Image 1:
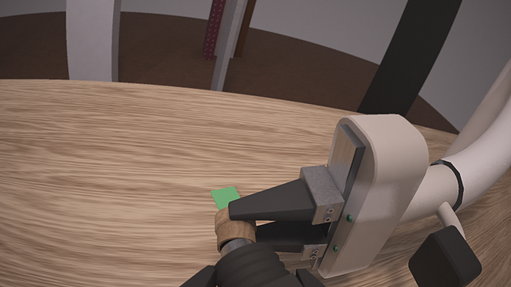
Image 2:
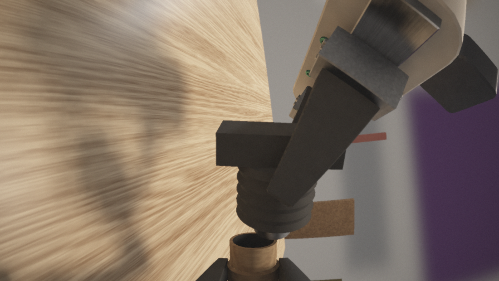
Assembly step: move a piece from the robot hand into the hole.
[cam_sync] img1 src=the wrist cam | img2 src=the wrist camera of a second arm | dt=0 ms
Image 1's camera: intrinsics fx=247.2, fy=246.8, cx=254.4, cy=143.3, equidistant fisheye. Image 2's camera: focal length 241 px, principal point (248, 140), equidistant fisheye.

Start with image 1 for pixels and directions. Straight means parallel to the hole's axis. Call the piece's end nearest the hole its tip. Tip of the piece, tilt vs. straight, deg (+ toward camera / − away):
-3°
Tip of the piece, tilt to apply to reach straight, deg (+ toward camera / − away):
3°
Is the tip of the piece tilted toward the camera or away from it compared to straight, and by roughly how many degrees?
Away from the camera, 3°
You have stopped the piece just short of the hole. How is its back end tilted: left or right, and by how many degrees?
Right, 19°
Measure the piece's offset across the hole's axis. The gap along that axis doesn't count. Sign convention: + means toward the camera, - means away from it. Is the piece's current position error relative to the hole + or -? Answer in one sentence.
The error is +.
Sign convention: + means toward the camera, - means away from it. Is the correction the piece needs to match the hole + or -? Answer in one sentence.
The correction is -.
